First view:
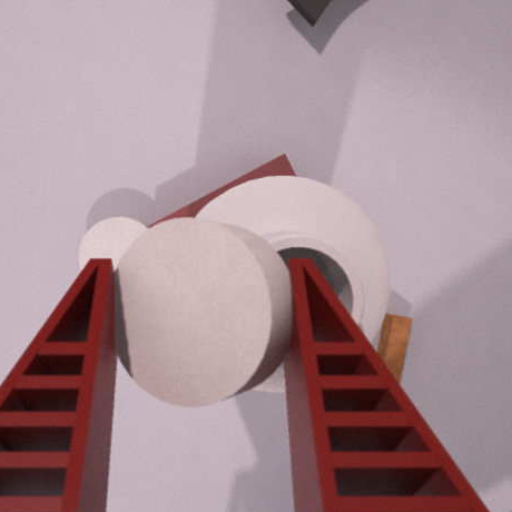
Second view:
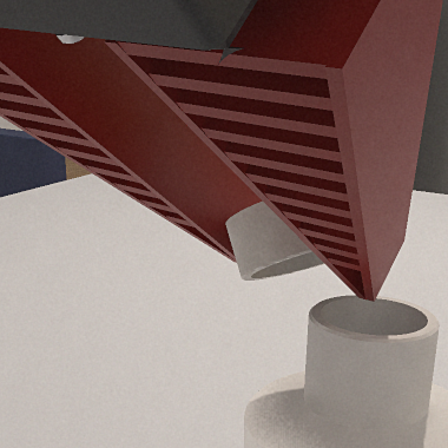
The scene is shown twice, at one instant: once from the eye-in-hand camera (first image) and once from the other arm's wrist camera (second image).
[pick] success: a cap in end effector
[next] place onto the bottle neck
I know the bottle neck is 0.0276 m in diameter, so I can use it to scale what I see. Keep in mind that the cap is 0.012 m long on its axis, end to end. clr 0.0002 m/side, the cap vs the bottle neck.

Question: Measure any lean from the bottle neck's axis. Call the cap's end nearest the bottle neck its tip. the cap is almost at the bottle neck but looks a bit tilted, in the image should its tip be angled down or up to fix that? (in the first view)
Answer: its tip should be angled up.
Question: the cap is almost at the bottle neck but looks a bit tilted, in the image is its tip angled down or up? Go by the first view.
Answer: its tip is angled down.
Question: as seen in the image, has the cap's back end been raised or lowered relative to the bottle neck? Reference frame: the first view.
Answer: it's been raised.
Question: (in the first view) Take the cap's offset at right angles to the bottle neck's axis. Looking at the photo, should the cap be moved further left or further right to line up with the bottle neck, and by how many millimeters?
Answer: Further right, 17 mm
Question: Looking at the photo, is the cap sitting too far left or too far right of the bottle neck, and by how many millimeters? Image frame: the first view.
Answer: Too far left, 17 mm
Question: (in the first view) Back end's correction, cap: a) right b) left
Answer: a
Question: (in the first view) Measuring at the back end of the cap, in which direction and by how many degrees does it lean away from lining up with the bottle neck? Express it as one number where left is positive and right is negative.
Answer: +29°
